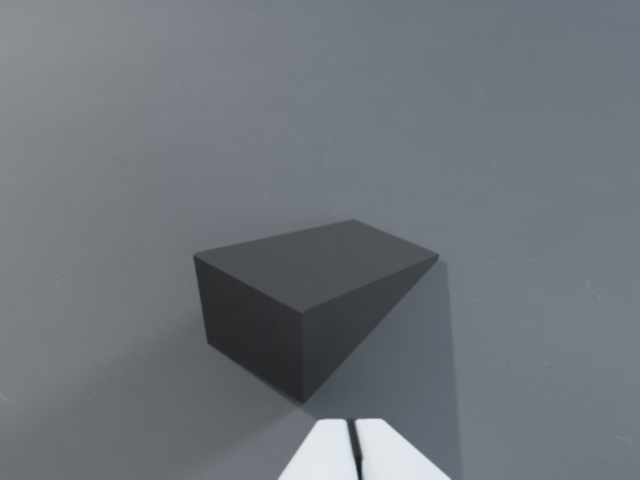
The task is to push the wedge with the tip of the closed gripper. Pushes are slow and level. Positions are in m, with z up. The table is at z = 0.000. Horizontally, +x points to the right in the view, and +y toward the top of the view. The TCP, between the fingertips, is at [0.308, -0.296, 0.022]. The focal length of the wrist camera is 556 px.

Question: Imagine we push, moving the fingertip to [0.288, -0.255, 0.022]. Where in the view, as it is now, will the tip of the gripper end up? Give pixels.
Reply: [280, 328]

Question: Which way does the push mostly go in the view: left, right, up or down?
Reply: up

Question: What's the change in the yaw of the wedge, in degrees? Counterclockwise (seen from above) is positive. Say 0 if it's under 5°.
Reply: -11

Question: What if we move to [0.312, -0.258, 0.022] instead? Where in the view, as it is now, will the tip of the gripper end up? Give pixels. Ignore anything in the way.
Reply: [358, 333]

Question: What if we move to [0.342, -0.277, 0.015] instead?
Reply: [465, 398]
